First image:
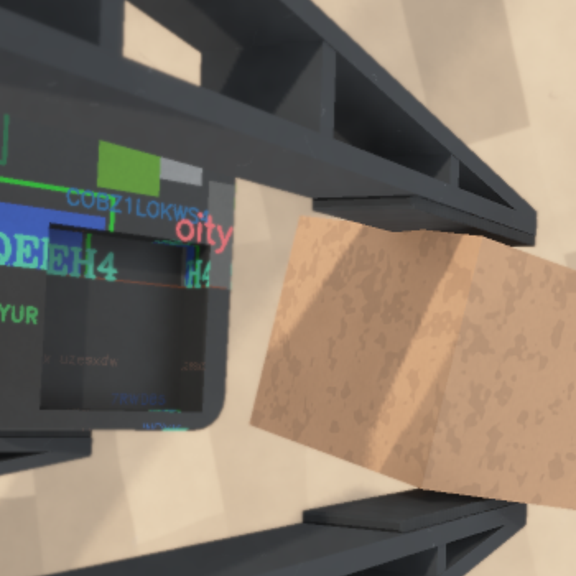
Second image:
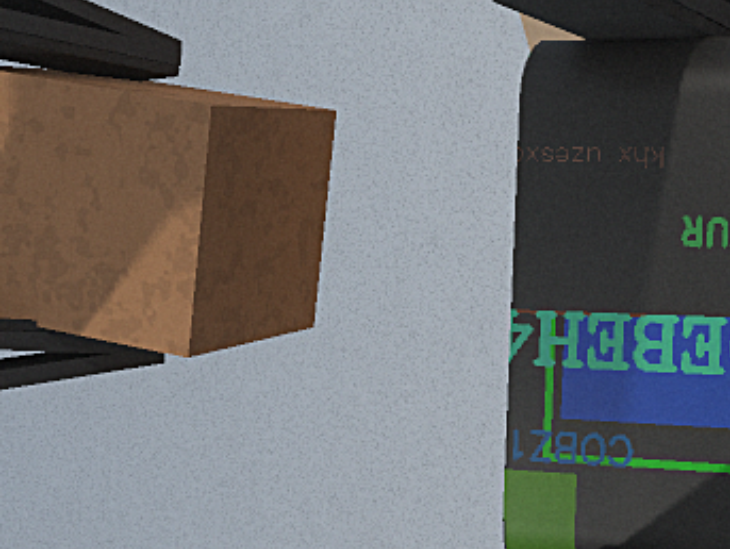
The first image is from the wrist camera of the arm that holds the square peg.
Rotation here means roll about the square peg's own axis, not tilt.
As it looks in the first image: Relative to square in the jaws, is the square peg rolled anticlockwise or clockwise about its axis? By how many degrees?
8.7° clockwise

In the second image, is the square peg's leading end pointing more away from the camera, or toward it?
Toward

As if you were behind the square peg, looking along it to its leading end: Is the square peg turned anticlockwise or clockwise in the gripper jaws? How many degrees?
8.7° clockwise

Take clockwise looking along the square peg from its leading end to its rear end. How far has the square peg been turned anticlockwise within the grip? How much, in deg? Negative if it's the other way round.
+8.7
